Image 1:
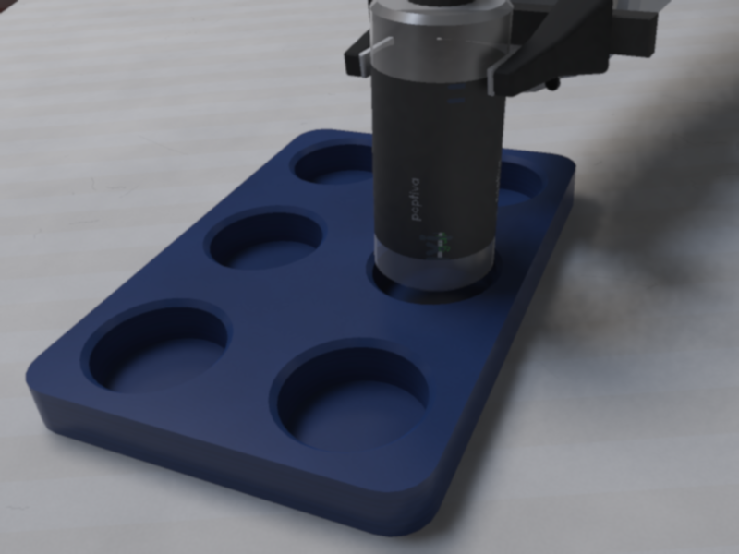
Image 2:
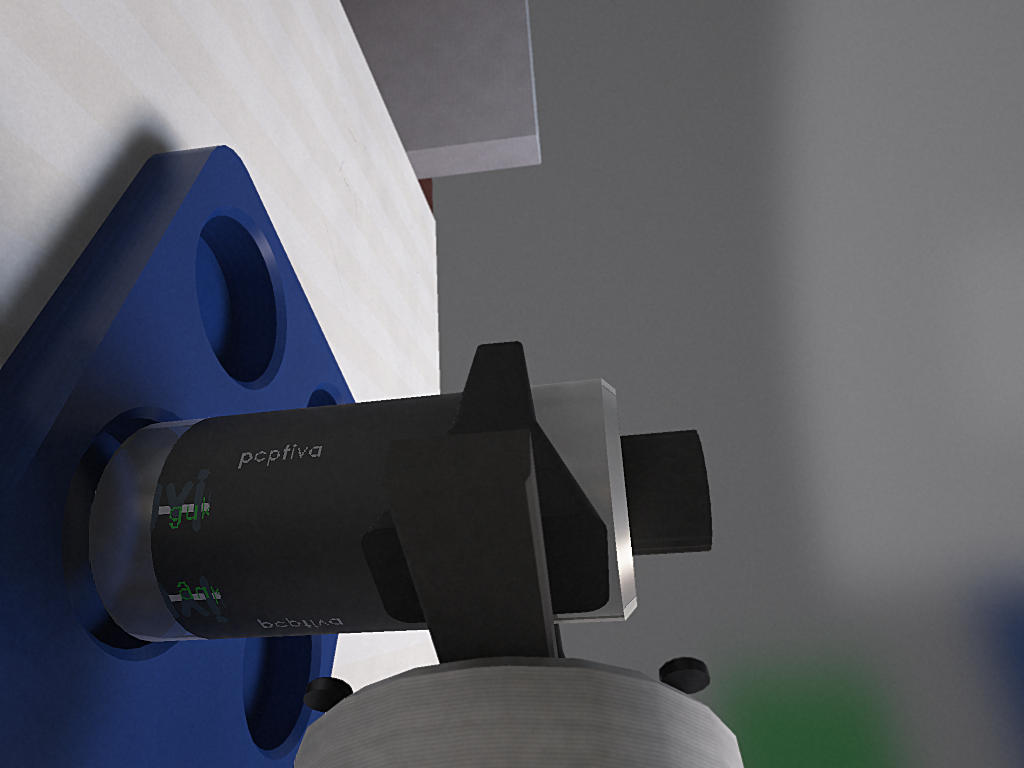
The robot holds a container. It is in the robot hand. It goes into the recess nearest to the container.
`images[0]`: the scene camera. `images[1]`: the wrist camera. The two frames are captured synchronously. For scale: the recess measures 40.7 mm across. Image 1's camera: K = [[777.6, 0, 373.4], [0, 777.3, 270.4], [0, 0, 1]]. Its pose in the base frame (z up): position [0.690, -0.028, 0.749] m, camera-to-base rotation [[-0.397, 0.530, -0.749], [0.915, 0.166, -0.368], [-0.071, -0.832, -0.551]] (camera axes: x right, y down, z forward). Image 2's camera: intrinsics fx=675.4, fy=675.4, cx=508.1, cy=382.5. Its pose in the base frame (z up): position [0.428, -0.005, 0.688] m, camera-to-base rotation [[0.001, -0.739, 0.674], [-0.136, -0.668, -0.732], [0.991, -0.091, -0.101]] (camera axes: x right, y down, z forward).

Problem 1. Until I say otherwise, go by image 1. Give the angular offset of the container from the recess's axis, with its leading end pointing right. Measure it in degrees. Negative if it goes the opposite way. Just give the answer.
-3.0
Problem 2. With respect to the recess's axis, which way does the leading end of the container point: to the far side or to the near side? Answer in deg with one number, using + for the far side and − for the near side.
-0.6
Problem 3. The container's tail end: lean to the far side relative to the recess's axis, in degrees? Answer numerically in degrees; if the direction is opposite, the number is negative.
0.6
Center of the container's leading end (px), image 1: [433, 261]
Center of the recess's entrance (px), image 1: [433, 264]
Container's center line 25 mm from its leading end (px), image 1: [435, 193]
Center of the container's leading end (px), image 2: [160, 528]
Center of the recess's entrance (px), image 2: [155, 528]
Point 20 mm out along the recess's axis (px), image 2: [260, 520]
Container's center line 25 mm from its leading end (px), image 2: [289, 519]
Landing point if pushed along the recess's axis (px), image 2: [155, 529]
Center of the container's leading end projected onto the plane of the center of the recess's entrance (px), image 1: [433, 264]
